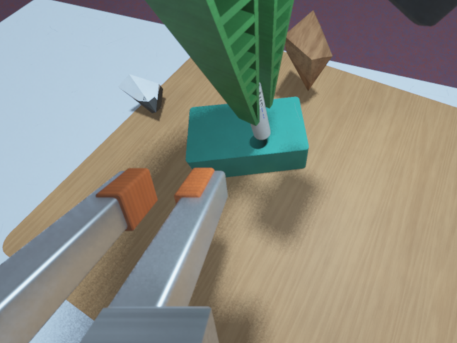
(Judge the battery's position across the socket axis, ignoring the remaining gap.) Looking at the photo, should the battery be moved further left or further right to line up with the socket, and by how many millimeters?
Further left, 4.4 mm
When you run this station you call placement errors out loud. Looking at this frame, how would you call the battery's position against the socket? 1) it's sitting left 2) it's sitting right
2
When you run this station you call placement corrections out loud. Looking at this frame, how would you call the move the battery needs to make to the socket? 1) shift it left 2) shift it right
1
